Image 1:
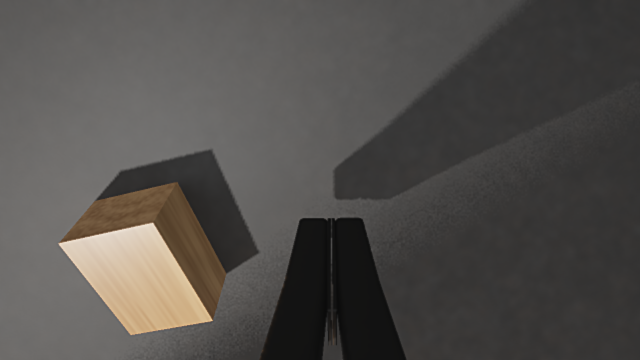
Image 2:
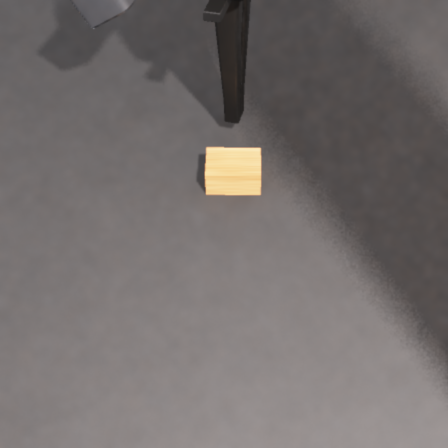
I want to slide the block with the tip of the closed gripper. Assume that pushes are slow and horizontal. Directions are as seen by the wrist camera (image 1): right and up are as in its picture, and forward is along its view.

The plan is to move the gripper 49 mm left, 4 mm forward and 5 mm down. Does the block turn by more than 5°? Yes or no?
Yes

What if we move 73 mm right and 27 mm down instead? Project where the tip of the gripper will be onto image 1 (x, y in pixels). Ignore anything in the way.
(608, 336)

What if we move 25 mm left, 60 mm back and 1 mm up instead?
(128, 296)

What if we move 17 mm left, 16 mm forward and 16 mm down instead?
(273, 280)
